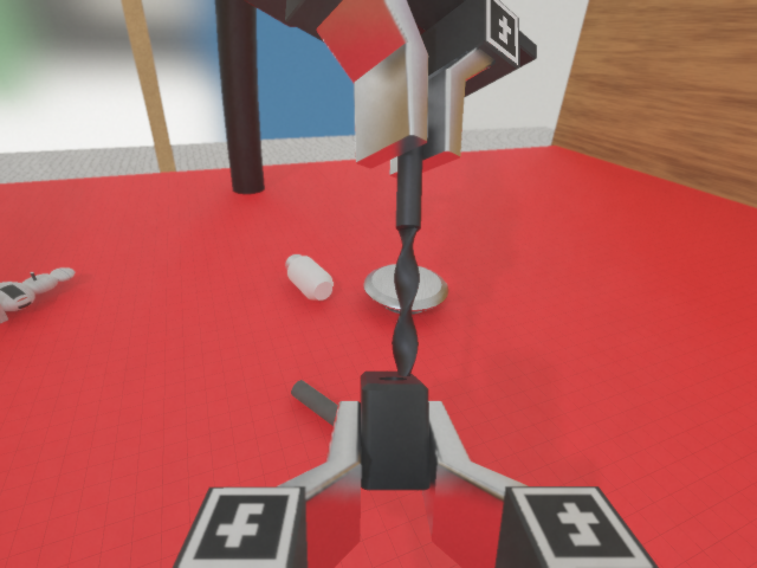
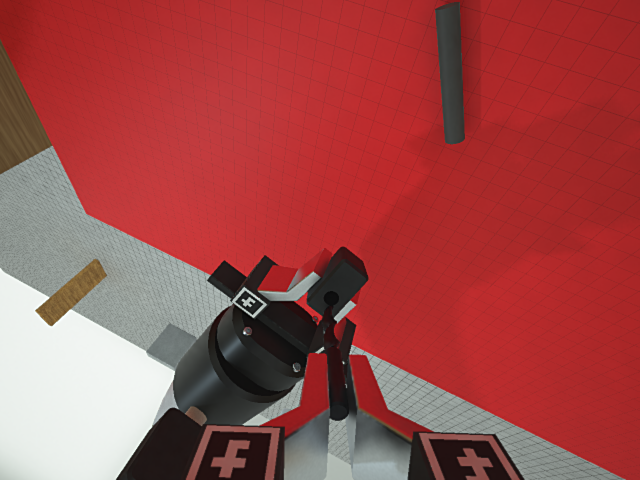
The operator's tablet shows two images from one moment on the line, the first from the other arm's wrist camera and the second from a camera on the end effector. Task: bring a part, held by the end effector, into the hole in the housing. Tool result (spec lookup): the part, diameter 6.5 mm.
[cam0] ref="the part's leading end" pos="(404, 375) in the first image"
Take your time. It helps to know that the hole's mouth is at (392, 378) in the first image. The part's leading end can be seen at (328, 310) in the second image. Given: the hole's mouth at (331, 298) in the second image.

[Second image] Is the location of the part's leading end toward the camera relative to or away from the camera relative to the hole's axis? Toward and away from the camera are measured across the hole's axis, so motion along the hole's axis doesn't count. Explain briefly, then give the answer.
The second image: leading end at (328, 310), hole at (331, 298)
The first image: leading end at (404, 375), hole at (392, 378)
Let g be the gap along the axis, d the offset away from the second image's camera, and s the offset to the right in the second image
s ≈ -1.4 mm
In the second image it looks 5.4 mm out along the axis: 0.4 g + 0.92 d + 0.01 s = 5.4
In the first image it looks 0.9 mm out along the axis: 0.99 g - 0.09 d + 0.09 s = 0.9
Solving: g = 1.5 mm, d = 5.2 mm
Answer: away
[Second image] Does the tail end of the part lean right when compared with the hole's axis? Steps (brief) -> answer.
Leading end at (328, 310)
50 mm back along its center line: (334, 378)
If it were straight, that would be at (328, 378)
The difference has a component of 6.1 px right
At about 3.09 px/mm, that's 6.1 / 3.09 = 2.0 mm
Its tail end leans asin(2.0 / 50) = 2° that way, so its leading end points left
Answer: yes
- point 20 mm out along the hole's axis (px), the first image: (392, 299)
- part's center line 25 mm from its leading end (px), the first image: (407, 272)
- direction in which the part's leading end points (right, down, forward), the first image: [-0.04, 0.99, -0.14]
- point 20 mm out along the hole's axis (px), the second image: (331, 318)
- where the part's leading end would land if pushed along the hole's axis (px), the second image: (328, 308)
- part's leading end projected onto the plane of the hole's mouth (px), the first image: (404, 381)
